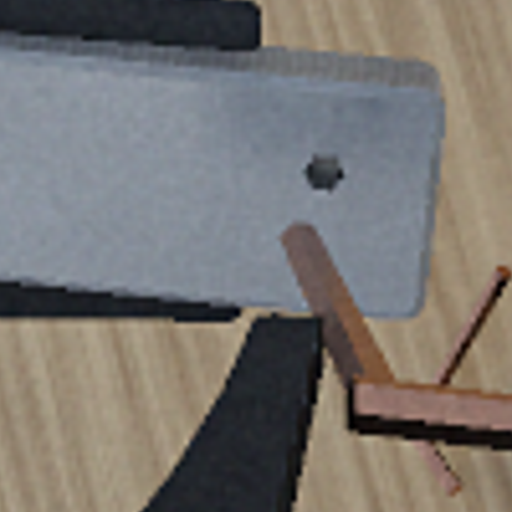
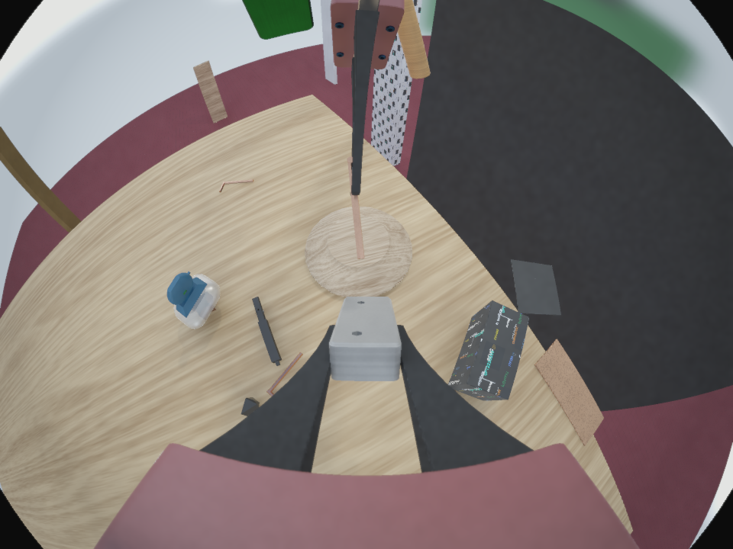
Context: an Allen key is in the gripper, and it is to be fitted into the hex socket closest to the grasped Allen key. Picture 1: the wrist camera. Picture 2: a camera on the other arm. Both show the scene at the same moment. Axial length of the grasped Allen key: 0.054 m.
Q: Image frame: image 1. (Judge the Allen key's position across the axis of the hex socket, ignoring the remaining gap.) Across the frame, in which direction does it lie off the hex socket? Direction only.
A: left

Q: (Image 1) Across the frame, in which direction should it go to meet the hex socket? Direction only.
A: right

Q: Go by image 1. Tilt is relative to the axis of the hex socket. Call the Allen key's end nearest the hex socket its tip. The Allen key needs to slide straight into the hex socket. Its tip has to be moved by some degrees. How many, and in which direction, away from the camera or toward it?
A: 6.3 degrees, toward the camera.

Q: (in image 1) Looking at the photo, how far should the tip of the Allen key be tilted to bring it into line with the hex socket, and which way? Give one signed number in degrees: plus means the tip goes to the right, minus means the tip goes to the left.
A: 7.5°

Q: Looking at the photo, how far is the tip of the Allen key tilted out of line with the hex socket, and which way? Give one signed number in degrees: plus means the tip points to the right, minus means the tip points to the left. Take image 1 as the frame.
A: -7.5°
